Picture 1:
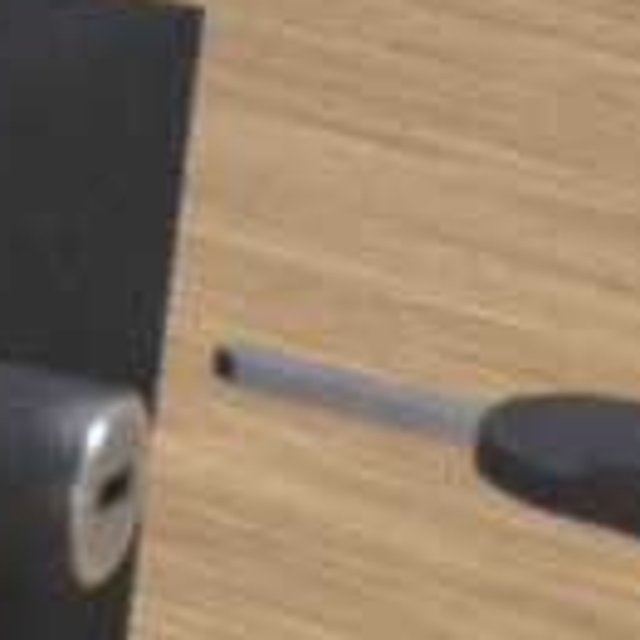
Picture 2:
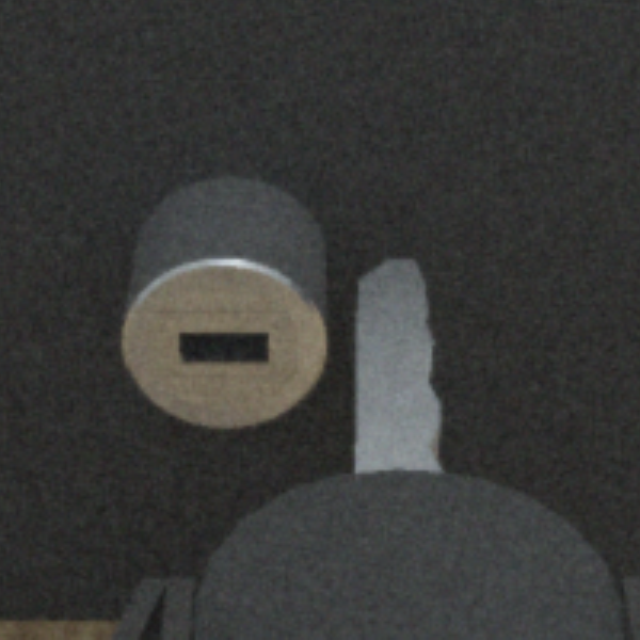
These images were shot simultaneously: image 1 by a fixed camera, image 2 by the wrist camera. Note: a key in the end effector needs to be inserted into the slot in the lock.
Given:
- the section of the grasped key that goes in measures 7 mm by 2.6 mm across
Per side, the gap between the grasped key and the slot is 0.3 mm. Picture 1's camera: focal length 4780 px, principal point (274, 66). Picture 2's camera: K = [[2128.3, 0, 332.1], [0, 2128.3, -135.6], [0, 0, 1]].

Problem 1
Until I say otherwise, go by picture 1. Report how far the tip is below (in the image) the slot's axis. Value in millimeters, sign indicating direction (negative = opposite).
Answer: -14
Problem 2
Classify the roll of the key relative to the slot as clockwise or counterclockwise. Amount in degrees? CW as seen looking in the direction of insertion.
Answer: 0°
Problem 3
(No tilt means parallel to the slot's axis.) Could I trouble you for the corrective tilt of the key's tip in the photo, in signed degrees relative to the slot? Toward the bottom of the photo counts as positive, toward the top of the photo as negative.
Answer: +2°
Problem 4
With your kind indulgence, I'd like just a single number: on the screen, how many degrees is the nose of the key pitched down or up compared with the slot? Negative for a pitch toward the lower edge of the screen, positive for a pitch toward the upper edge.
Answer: +2°
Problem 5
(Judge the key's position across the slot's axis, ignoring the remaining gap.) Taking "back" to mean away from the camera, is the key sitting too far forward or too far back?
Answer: too far back
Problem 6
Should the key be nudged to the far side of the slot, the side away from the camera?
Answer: No
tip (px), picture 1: (217, 356)
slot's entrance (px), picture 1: (114, 489)
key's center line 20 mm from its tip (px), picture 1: (424, 410)
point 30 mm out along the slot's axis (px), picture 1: (436, 564)
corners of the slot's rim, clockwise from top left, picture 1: (99, 483), (132, 462), (128, 496), (95, 517)
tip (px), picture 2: (401, 272)
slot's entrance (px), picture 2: (224, 348)
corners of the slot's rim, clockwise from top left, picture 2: (179, 332), (268, 332), (268, 363), (180, 363)
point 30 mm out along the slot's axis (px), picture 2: (204, 597)
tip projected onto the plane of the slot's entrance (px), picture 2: (399, 253)
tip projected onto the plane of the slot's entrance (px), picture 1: (187, 349)
